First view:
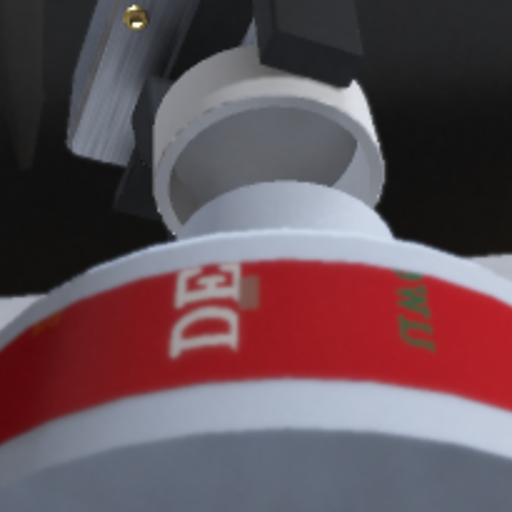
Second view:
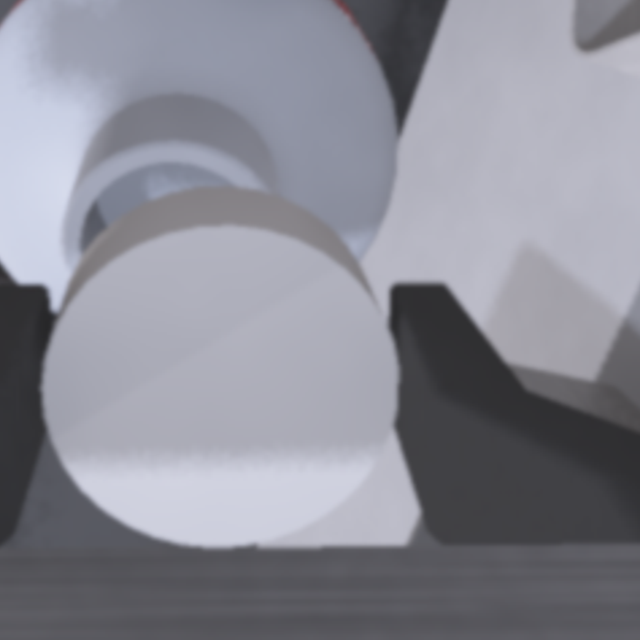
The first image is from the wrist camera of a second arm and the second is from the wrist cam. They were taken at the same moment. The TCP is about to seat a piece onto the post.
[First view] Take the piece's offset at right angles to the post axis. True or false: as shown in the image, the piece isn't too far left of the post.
False

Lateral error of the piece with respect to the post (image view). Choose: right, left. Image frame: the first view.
Left

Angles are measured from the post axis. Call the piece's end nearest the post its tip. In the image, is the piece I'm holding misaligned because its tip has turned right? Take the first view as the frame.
Yes

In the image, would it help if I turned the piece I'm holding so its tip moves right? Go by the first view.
No

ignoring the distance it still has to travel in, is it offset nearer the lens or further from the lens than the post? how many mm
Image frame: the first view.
further from the lens, 5 mm
